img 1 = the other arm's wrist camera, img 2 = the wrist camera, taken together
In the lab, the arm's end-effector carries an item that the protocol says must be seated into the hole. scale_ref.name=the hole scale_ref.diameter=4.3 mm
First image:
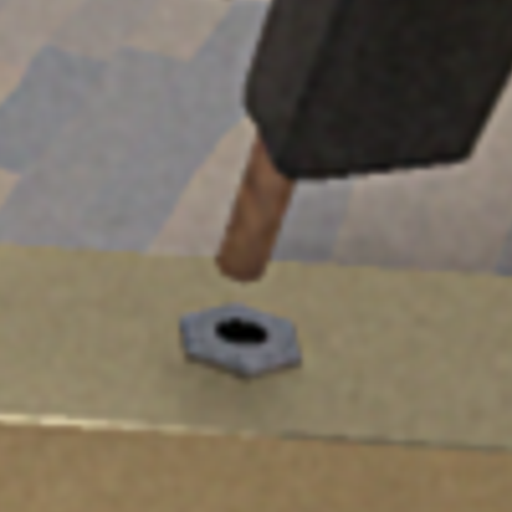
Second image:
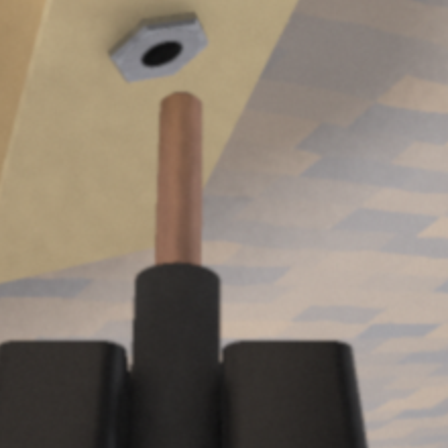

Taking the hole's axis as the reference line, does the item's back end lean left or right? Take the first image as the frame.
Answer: Right
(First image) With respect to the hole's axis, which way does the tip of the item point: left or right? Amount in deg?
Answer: 6° left
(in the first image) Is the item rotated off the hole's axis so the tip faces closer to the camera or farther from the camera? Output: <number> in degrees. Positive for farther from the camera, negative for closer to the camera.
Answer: 20
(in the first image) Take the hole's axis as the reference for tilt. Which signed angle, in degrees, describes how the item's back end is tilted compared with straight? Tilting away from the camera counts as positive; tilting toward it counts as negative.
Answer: -20°
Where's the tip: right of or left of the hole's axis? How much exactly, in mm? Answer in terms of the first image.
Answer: 1.0 mm left
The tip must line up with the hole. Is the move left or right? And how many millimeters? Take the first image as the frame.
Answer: 1.0 mm right
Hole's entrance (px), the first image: (241, 332)
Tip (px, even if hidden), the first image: (239, 267)
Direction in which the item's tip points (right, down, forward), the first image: [-0.07, 0.53, 0.84]
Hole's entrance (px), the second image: (161, 53)
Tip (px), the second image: (181, 99)
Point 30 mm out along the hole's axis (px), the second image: (283, 342)
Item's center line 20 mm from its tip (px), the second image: (177, 304)
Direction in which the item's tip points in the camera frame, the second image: [0.00, -0.77, 0.64]
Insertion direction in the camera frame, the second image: [-0.36, -0.76, 0.55]
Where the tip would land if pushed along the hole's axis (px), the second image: (159, 47)
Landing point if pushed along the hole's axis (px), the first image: (227, 335)
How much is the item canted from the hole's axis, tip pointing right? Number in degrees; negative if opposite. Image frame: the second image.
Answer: 20
